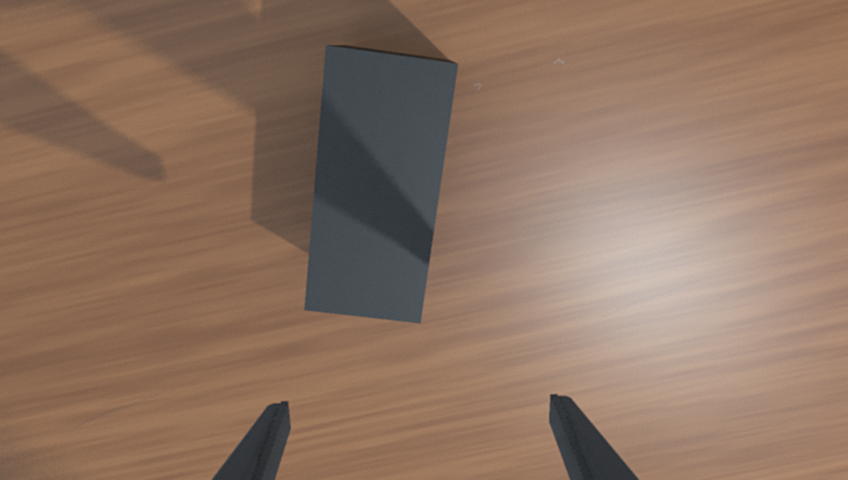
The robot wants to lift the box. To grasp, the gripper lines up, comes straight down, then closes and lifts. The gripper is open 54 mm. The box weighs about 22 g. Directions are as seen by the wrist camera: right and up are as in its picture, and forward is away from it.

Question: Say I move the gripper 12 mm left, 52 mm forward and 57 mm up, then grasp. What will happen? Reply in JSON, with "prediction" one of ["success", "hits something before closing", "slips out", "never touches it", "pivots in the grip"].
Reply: {"prediction": "success"}

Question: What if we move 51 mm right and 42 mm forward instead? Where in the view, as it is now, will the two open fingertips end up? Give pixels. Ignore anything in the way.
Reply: (507, 370) and (701, 365)

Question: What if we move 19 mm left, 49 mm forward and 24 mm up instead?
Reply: (262, 282) and (449, 277)

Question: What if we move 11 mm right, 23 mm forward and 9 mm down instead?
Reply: (354, 424) and (574, 418)
